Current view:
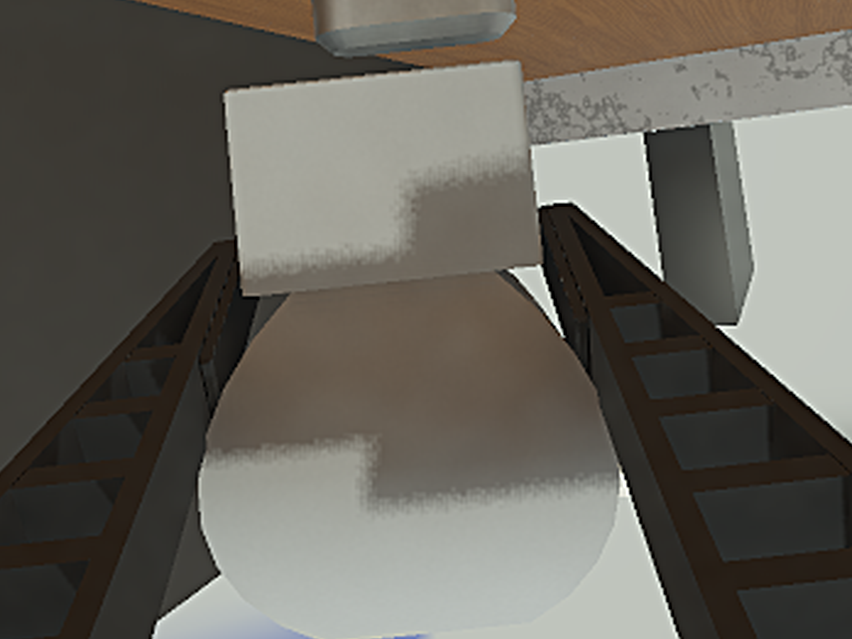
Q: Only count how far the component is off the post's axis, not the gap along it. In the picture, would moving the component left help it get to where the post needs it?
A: No
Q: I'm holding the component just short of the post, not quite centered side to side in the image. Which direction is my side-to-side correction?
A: Rightward.
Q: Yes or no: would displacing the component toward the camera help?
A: Yes
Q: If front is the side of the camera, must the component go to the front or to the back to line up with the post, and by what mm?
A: To the front, 4.3 mm.
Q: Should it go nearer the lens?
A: Yes
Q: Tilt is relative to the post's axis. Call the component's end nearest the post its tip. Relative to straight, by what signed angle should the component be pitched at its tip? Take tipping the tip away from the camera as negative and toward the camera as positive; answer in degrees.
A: -2°
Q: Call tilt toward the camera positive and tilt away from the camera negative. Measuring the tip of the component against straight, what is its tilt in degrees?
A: +2°
